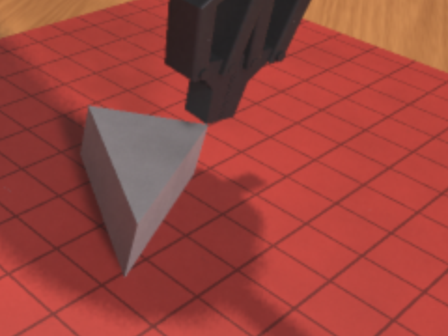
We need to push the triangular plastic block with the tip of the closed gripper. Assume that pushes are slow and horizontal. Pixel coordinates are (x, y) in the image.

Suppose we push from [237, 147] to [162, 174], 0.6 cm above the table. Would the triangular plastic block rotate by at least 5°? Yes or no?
No
